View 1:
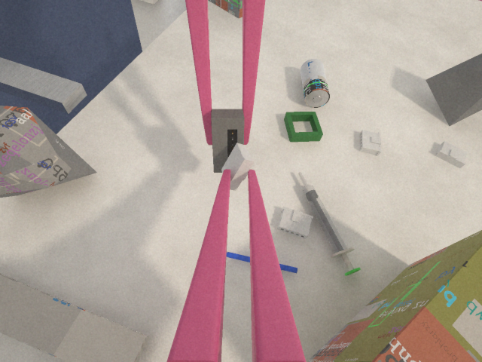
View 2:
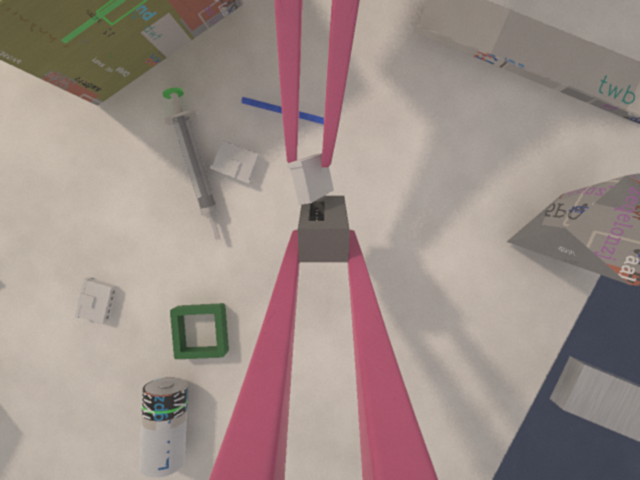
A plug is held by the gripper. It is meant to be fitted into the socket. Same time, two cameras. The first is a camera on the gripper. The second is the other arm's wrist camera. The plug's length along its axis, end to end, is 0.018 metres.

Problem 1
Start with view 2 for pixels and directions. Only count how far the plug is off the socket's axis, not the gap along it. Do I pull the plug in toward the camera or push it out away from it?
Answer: Pull it in toward the camera, 7 mm.
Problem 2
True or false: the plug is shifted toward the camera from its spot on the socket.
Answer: False
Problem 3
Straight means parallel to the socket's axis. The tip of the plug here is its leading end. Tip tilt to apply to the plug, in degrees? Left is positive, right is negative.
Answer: +12.0°
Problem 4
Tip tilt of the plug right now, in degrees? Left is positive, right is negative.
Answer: -12.0°
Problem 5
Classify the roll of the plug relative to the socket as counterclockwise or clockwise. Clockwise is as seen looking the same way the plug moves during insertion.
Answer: Clockwise
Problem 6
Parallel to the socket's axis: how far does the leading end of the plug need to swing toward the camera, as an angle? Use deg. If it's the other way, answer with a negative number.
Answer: -9.1
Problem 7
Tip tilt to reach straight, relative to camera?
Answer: 9.1° away from the camera.
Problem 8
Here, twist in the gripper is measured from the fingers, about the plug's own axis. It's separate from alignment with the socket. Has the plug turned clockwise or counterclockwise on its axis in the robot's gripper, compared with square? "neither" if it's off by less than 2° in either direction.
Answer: Clockwise
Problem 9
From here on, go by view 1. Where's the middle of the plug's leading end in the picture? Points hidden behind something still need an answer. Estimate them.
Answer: (232, 157)
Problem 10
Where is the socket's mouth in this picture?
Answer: (232, 145)
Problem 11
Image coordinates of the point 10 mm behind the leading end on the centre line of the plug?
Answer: (236, 167)
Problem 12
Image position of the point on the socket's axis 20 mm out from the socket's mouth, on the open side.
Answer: (233, 161)
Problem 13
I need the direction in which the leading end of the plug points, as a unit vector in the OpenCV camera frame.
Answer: [-0.27, -0.68, 0.68]
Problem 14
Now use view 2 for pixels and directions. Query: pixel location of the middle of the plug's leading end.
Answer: (317, 197)
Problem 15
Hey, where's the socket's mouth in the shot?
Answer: (316, 210)
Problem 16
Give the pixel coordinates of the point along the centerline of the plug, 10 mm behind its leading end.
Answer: (312, 176)
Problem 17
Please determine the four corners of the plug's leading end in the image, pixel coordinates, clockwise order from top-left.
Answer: (298, 205), (322, 191), (334, 190), (311, 203)
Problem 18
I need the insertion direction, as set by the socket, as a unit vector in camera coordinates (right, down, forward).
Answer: [0.00, 0.90, 0.44]
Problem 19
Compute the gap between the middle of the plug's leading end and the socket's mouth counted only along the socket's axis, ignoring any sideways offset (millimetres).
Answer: 4
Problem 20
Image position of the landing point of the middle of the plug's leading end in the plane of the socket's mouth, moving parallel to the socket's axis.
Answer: (317, 205)
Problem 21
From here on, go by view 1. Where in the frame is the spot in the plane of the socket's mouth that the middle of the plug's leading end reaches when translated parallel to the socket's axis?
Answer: (232, 154)
